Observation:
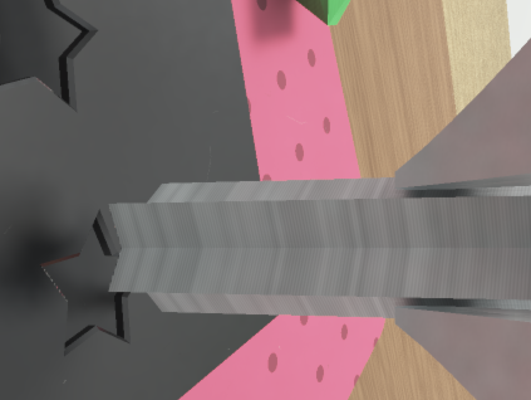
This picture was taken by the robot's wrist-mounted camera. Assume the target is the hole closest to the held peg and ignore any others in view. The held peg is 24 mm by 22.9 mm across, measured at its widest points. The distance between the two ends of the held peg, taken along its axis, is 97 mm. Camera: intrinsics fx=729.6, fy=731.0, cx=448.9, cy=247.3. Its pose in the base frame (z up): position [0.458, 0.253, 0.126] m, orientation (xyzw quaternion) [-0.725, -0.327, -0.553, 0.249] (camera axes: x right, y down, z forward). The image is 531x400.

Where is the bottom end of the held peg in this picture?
(142, 247)
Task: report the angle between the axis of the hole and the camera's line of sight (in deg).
49
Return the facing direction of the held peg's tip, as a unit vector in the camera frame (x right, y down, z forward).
[-0.96, 0.00, 0.26]
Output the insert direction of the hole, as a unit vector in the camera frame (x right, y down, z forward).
[-0.96, 0.00, 0.26]
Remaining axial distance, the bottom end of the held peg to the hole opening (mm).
11.7 mm
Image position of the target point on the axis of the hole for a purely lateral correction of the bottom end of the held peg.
(151, 287)
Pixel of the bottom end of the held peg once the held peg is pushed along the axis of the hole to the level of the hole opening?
(89, 247)
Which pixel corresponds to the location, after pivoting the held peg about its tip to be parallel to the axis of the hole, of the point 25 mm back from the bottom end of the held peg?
(265, 247)
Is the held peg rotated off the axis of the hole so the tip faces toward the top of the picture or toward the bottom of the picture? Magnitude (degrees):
0°
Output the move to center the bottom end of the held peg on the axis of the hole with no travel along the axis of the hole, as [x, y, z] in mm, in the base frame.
[7.3, -3.1, 0.0]
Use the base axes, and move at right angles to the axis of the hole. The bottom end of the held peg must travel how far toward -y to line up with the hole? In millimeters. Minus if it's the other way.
3.1
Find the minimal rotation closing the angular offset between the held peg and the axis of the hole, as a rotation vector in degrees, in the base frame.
[0, 0, 0]
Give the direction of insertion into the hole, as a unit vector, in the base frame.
[0.00, 0.00, -1.00]
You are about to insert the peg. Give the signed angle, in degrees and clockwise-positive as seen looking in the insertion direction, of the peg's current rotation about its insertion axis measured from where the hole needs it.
+18°
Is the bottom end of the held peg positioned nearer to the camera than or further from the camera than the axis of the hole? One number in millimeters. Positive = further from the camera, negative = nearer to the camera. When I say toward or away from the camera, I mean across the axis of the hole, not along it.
-2.7
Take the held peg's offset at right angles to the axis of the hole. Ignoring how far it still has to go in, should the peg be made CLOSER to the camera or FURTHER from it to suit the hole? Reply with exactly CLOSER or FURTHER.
FURTHER
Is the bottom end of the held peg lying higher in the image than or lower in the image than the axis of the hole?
higher
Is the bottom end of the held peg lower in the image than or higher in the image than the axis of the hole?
higher
